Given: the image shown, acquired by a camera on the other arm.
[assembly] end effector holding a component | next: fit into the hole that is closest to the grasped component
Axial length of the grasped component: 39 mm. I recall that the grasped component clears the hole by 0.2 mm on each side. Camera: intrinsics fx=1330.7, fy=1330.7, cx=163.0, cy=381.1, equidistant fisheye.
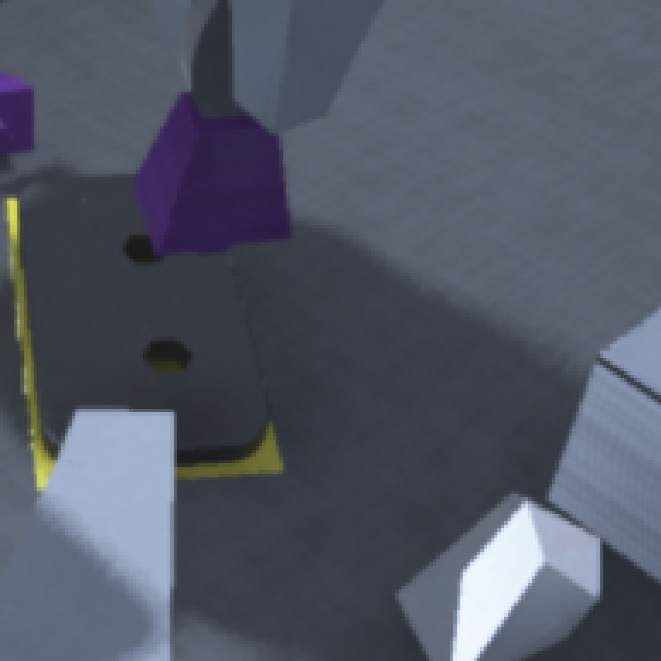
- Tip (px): (206, 237)
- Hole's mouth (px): (167, 356)
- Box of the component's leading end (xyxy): [182, 219, 229, 255]
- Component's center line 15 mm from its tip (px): (222, 148)
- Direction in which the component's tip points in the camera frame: [-0.10, 0.57, 0.82]
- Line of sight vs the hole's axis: 43 degrees
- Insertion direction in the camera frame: [-0.08, 0.66, 0.75]
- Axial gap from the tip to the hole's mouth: 16.4 mm
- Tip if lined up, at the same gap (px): (178, 261)
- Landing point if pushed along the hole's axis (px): (192, 331)

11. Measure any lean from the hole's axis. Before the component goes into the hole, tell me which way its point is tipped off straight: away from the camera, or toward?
Away

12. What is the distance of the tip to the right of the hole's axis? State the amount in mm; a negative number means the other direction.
2.8

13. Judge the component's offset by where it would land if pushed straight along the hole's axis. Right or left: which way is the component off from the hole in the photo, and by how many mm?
Right, 2.8 mm

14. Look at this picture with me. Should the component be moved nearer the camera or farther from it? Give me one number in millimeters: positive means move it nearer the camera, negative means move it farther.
+4.8 mm

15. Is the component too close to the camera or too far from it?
Too far
